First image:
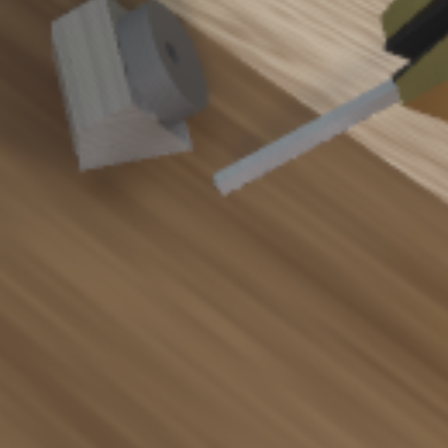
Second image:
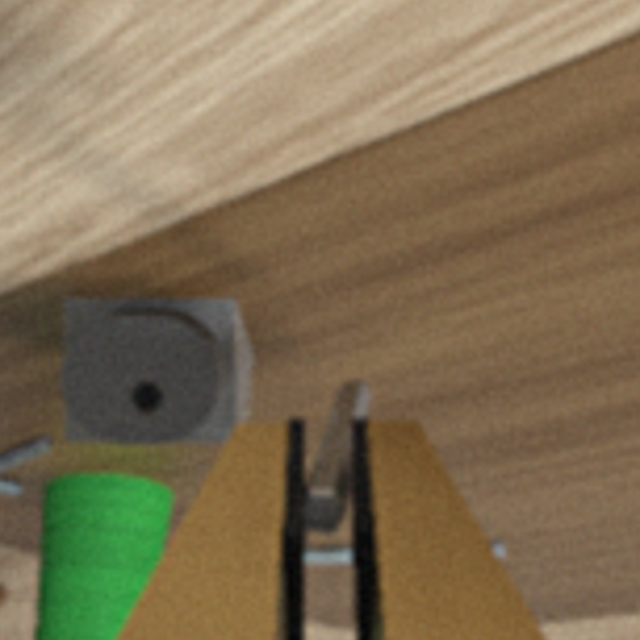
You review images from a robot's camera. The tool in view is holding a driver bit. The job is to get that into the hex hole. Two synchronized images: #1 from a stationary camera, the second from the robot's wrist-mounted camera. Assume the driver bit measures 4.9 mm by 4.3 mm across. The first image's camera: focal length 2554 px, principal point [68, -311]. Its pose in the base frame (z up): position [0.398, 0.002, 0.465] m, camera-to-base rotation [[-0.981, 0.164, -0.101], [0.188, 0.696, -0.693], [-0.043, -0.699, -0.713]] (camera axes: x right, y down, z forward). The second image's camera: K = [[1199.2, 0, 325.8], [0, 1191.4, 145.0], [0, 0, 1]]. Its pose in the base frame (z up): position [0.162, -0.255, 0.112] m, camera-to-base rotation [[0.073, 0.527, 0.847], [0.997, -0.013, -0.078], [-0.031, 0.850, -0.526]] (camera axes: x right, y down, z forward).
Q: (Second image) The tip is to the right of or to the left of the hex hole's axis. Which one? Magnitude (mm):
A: right, 32.3 mm

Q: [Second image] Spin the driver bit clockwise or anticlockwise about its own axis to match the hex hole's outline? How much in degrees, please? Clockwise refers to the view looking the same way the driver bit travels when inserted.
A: Hard to tell from this view: somewhere between 9° clockwise and 23° anticlockwise. I'd look again from closer, or from another side.

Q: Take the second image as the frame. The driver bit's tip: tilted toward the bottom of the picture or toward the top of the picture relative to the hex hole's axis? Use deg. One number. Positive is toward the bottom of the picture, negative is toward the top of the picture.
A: 0

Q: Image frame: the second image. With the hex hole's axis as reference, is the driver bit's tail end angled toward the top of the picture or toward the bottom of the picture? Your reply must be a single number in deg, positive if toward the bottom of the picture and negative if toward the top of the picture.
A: 0

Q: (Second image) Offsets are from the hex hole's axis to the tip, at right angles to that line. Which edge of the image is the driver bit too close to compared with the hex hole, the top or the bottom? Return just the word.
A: top

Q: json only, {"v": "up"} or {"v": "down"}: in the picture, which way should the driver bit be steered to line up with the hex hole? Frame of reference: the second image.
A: {"v": "down"}
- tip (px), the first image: [219, 185]
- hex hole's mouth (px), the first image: [172, 52]
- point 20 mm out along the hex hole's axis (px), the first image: [255, 5]
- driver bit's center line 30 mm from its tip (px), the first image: [351, 113]
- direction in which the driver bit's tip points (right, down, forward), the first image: [-0.81, 0.51, 0.29]
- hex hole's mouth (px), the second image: [146, 397]
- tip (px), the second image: [354, 393]
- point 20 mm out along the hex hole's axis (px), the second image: [113, 427]
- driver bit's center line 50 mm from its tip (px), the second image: [329, 484]
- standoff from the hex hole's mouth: 1.7 mm
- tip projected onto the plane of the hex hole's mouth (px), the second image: [355, 390]
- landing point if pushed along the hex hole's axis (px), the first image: [211, 189]
